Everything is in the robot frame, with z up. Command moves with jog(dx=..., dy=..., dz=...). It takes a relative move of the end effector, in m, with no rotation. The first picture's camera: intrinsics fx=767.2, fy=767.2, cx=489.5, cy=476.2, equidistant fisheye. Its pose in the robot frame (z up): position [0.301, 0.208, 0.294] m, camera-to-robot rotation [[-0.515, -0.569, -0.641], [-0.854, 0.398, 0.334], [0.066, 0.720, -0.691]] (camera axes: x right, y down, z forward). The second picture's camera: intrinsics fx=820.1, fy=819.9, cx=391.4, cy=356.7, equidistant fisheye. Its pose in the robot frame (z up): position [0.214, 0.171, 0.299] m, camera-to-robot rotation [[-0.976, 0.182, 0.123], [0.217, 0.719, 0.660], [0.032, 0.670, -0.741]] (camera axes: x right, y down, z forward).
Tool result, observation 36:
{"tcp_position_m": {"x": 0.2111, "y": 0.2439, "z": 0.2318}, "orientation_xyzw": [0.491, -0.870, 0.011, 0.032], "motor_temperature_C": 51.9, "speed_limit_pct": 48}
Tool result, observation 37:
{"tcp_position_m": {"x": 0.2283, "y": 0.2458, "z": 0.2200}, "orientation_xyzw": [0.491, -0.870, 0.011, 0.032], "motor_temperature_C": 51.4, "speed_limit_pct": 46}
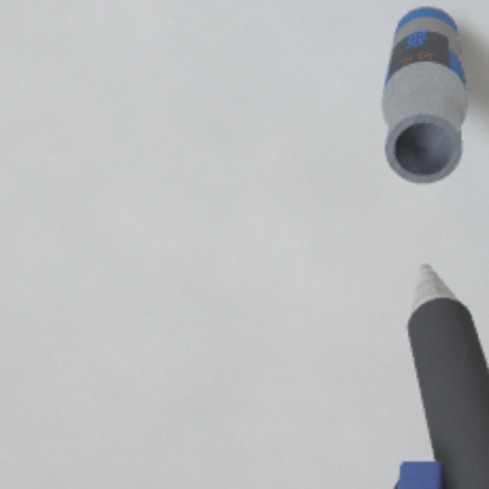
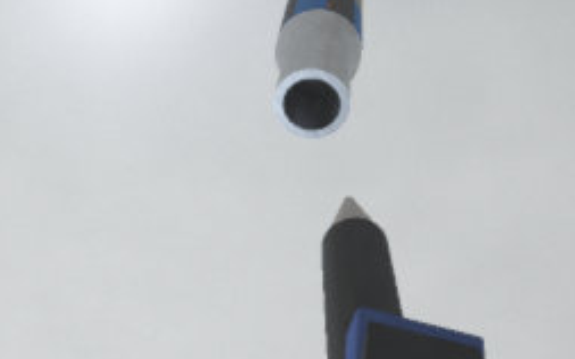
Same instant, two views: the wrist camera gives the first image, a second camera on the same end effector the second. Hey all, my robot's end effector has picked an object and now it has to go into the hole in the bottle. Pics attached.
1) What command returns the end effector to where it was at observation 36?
jog(dx=-0.0172, dy=-0.0019, dz=0.0118)
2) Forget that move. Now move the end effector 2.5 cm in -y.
jog(dx=0.0000, dy=-0.0250, dz=0.0000)
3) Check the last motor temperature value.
51.4 C
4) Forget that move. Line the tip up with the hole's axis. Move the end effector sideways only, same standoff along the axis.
jog(dx=0.0083, dy=-0.0049, dz=0.0000)
